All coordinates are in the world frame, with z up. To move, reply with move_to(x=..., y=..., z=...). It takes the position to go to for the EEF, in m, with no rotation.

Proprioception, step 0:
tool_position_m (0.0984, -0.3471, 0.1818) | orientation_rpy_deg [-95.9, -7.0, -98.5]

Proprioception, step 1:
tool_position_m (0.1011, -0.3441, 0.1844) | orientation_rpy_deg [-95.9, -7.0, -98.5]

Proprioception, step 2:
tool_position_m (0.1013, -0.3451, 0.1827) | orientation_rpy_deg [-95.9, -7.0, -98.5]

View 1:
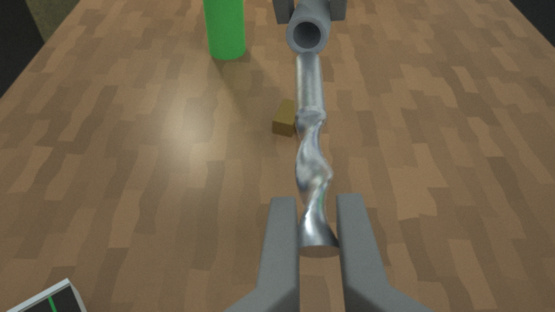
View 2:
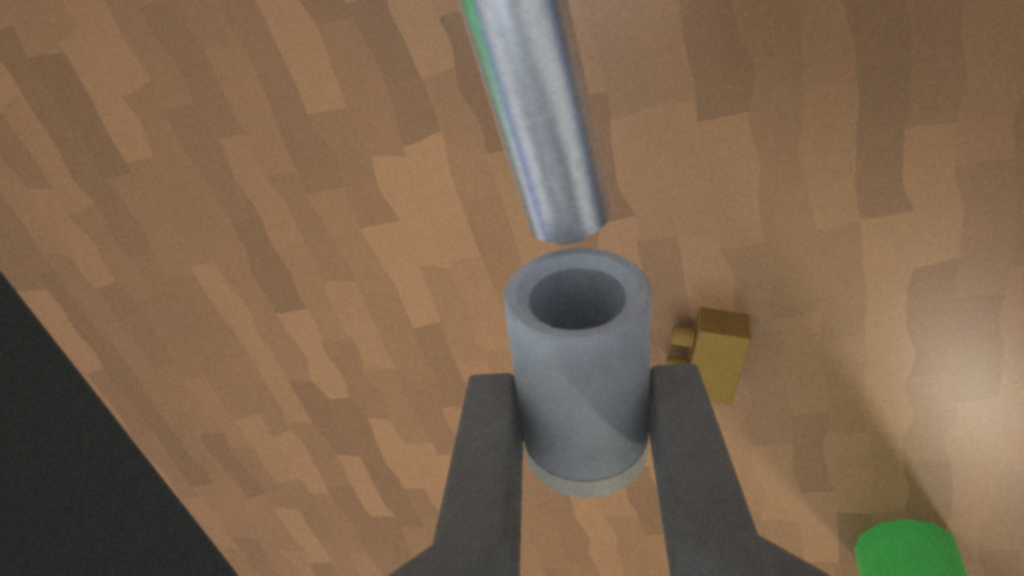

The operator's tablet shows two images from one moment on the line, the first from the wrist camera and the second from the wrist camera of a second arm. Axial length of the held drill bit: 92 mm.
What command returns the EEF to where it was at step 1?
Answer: move_to(x=0.1011, y=-0.3441, z=0.1844)
